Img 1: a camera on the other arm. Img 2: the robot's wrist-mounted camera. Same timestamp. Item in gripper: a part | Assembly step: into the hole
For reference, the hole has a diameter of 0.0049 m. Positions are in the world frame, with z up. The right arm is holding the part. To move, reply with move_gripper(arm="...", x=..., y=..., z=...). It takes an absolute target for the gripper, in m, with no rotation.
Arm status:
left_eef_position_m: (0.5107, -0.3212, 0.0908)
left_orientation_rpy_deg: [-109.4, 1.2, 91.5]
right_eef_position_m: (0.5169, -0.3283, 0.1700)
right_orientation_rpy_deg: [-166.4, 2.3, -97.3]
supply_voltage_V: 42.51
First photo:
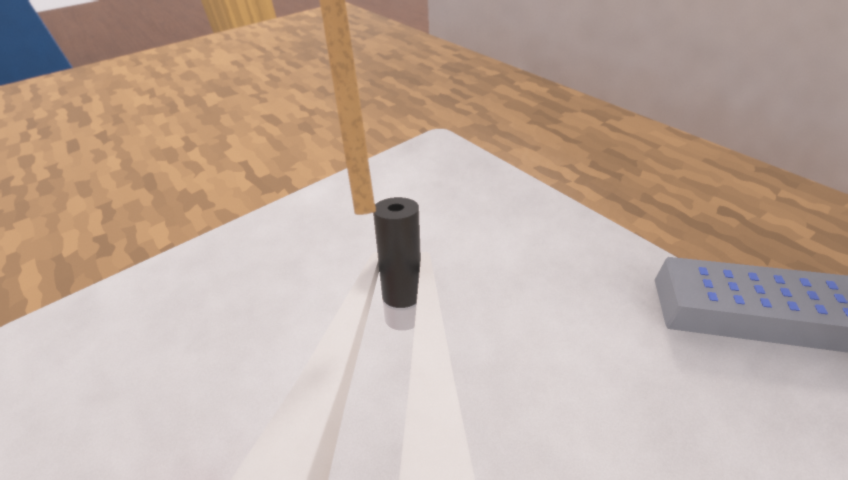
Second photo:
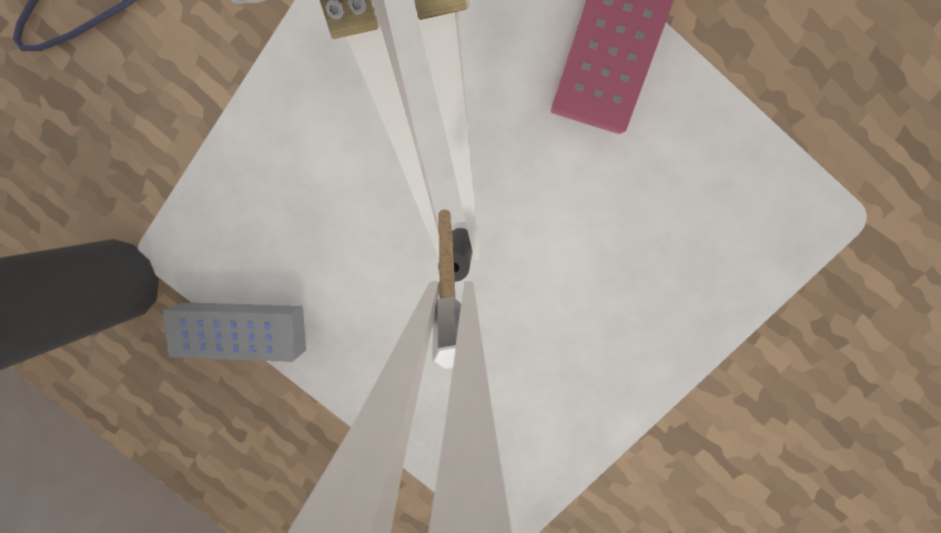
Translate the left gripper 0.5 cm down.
move_gripper(arm="left", x=0.5107, y=-0.3212, z=0.0858)
